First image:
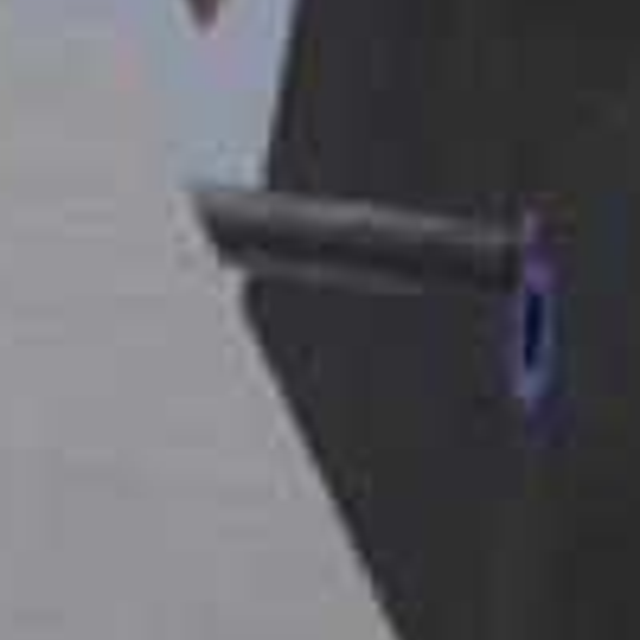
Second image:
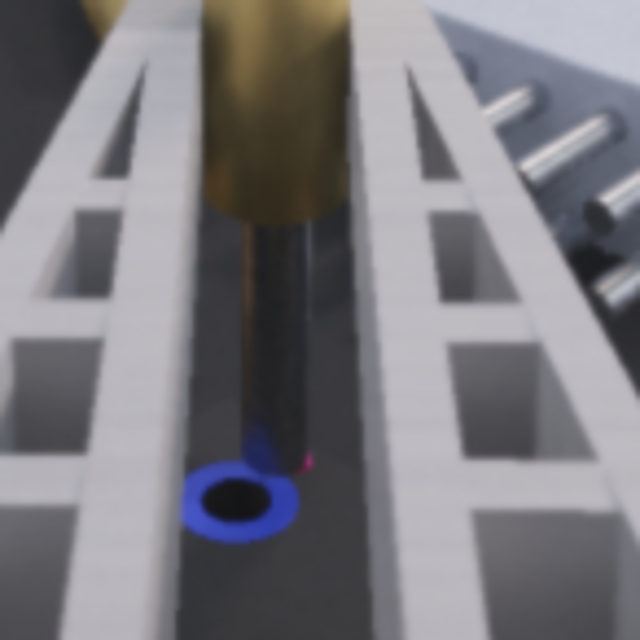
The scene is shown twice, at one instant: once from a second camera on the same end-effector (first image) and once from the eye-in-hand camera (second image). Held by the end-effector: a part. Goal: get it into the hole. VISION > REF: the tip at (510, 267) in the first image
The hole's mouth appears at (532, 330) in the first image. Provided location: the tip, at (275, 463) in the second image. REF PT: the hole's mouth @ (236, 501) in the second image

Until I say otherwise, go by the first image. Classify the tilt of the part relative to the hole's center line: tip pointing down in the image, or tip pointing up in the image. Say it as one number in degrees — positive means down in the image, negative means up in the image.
0
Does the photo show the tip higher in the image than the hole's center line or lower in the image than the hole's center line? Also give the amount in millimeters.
Higher, 3 mm
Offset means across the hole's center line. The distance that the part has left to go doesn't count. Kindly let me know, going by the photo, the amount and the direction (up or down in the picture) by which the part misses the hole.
Up, 3 mm
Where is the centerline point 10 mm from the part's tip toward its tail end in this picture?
(311, 238)
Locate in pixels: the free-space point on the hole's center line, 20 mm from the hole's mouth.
(129, 271)
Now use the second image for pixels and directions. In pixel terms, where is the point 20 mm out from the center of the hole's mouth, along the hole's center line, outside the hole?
(235, 191)
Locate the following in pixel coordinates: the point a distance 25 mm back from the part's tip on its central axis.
(276, 75)
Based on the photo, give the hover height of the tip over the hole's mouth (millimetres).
1 mm
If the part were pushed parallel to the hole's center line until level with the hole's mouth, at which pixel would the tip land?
(275, 481)
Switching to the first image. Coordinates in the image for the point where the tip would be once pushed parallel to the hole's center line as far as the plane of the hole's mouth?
(535, 271)
